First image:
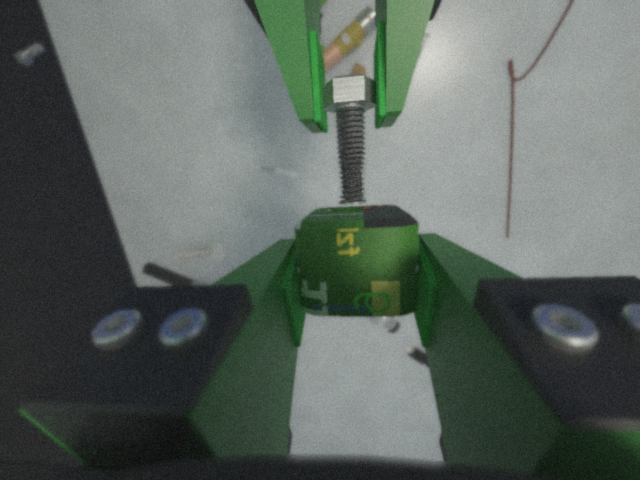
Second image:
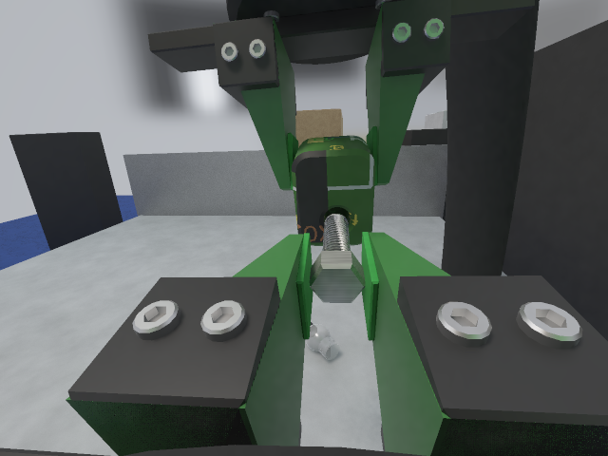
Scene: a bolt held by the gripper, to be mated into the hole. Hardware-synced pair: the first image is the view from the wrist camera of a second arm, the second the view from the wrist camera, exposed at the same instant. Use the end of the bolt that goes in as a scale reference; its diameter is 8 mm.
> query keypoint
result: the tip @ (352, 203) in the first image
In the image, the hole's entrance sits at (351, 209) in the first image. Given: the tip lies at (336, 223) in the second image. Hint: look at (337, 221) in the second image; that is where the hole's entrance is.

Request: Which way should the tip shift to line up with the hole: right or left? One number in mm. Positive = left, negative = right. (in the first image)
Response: 0

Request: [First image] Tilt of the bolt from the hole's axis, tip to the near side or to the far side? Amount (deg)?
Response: 0 degrees
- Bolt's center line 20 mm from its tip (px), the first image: (350, 125)
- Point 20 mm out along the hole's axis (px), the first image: (348, 132)
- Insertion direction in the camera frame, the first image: [0.06, 0.98, 0.19]
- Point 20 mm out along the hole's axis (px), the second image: (338, 256)
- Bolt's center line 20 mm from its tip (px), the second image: (336, 260)
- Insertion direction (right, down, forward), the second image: [0.08, -0.50, 0.86]
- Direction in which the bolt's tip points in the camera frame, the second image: [0.09, -0.51, 0.86]
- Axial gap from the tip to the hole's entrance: 2 mm
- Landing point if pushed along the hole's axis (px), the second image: (336, 221)
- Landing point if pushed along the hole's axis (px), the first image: (353, 209)

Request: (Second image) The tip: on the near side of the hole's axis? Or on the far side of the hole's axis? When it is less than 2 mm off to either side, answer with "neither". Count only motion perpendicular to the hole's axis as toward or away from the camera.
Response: neither
